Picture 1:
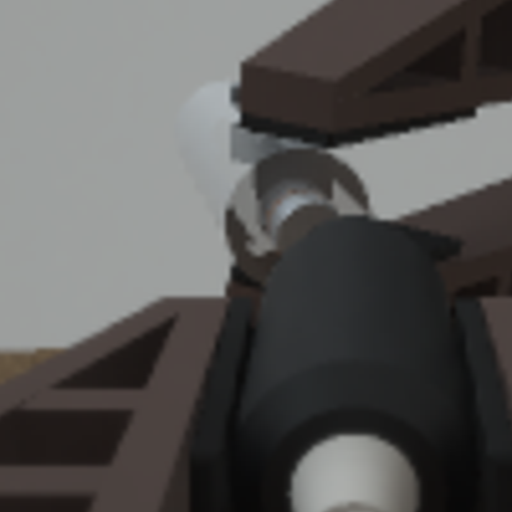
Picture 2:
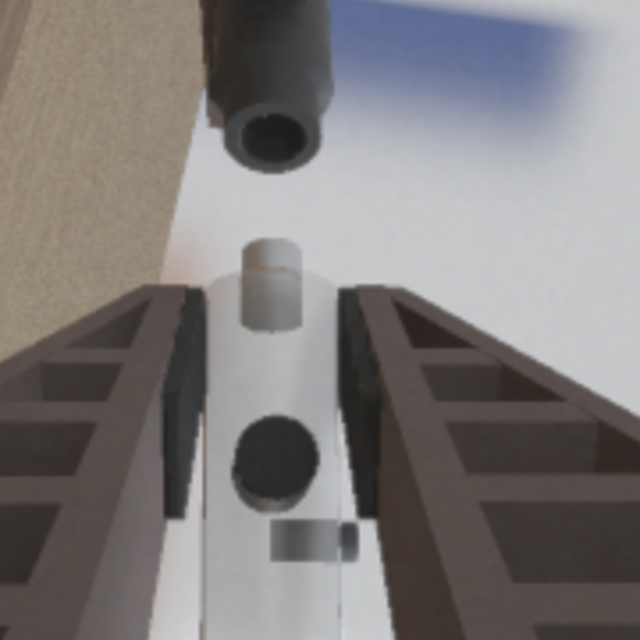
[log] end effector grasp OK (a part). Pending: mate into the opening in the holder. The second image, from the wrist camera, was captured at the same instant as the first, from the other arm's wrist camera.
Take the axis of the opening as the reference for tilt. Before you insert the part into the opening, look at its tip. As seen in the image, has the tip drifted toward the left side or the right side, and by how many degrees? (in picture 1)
The right side, 15 degrees
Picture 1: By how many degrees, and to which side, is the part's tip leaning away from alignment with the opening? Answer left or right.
15 degrees, right
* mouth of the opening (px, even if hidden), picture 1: [355, 280]
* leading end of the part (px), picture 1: [311, 236]
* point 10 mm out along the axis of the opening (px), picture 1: [355, 245]
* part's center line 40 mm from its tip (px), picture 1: [229, 135]
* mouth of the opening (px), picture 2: [272, 139]
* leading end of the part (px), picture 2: [271, 249]
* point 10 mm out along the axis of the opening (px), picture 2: [272, 209]
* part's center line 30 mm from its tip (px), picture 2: [271, 554]
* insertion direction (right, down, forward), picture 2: [-0.01, -0.76, 0.65]
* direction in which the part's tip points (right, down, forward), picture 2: [0.00, -0.90, 0.43]
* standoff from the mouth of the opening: 12.1 mm
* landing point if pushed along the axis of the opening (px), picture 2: [271, 164]
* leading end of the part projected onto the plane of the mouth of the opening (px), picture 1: [306, 277]
